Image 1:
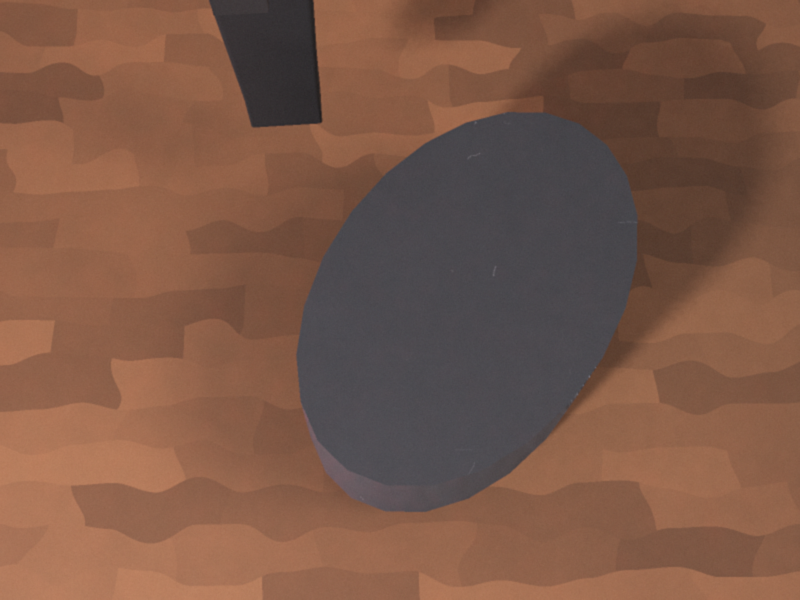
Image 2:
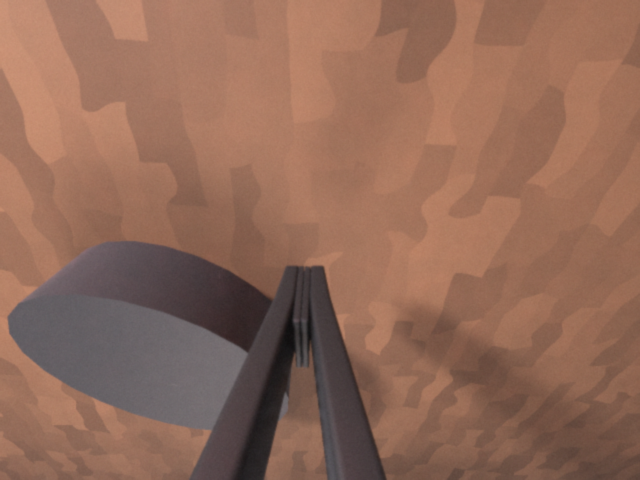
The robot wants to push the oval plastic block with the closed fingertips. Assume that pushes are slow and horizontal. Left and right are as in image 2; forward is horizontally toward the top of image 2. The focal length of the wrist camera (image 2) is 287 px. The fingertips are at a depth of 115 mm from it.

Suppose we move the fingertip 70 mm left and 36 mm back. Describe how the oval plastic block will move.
It slides, and turns counterclockwise by about 15° (seen from above).
